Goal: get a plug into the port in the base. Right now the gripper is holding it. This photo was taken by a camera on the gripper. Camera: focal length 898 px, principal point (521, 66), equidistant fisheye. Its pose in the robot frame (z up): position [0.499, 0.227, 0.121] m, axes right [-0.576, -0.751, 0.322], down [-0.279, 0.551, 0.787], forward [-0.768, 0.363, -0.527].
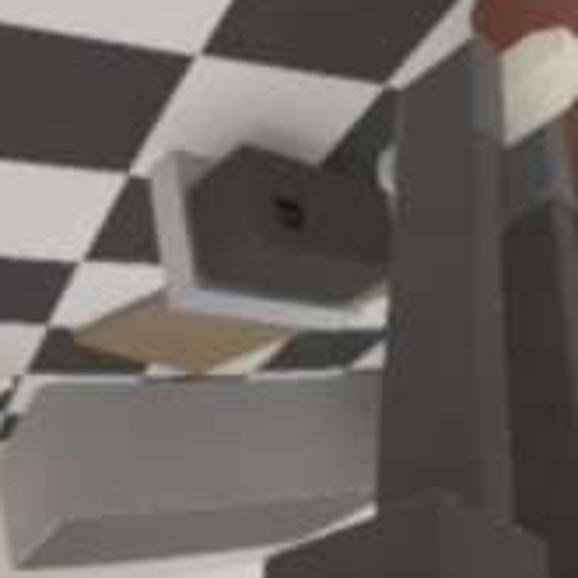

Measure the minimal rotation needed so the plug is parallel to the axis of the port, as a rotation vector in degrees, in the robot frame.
[2, 0, -3]

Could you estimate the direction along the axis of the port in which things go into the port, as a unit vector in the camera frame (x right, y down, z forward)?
[-0.77, 0.54, 0.34]

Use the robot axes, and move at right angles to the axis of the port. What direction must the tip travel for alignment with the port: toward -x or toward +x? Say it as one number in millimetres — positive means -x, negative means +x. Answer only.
8.1

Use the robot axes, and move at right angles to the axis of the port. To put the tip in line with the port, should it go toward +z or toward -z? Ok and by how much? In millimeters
-z, 13.4 mm

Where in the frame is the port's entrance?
(290, 213)

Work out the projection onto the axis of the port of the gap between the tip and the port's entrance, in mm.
36.1 mm

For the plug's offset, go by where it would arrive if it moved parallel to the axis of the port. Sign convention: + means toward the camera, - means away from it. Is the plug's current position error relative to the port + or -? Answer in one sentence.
The error is +.

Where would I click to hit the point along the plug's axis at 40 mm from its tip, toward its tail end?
(549, 69)

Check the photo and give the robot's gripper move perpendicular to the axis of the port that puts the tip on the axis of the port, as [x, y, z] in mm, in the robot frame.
[-8.1, 0.2, -13.4]

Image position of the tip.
(392, 179)

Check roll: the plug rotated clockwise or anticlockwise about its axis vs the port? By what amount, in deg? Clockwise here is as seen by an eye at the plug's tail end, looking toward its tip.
Unclear from this view: somewhere between 35 deg clockwise and 4 deg anticlockwise. A closer look or another angle would help.

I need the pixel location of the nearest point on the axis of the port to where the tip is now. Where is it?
(402, 132)

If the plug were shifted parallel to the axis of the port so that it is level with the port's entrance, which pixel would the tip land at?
(274, 260)

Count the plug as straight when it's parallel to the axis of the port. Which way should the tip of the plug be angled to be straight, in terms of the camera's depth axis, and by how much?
Toward the camera, 3°

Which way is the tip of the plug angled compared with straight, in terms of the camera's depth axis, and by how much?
Away from the camera, 3°
